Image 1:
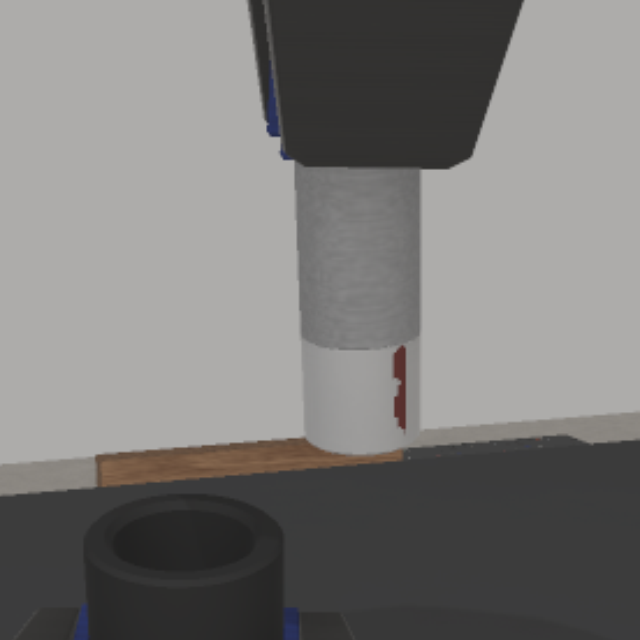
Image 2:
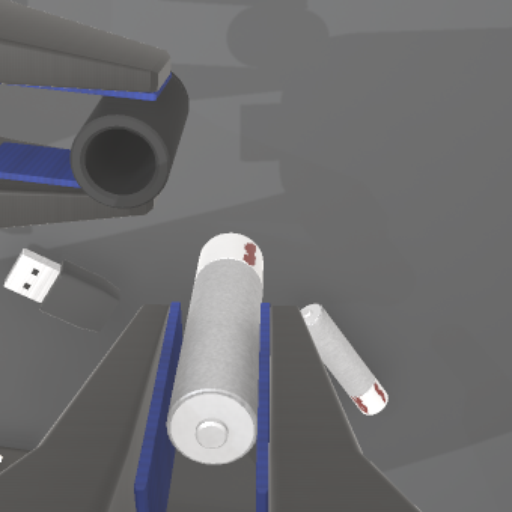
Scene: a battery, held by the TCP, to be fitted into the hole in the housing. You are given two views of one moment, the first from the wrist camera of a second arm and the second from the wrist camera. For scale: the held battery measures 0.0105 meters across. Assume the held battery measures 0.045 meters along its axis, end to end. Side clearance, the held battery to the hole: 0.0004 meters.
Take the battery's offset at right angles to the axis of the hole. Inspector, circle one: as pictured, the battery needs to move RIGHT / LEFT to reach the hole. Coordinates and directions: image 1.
Left
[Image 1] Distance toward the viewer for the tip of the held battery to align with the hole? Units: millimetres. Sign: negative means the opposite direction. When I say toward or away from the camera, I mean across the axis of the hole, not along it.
18.9
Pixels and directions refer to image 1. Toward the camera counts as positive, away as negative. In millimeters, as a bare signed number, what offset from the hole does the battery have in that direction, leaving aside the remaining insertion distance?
-18.9
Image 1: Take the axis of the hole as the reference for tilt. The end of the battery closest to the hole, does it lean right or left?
It leans right.
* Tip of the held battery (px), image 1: (362, 435)
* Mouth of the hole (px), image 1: (183, 533)
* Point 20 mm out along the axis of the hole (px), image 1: (176, 285)
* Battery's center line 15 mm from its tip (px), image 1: (359, 275)
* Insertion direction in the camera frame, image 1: [0.02, 0.91, 0.41]
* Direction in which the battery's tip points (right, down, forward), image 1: [0.08, 0.91, 0.41]
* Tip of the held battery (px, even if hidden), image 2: (231, 261)
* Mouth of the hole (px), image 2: (119, 163)
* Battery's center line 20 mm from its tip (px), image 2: (224, 322)
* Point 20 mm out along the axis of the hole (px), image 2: (93, 218)
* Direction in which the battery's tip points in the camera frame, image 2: [0.04, -0.37, 0.93]
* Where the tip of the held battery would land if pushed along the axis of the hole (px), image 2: (231, 259)
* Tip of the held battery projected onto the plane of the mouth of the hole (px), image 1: (361, 442)
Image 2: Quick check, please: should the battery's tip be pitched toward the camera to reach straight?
Yes
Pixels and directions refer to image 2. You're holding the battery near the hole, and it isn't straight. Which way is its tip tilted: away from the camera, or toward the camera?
away
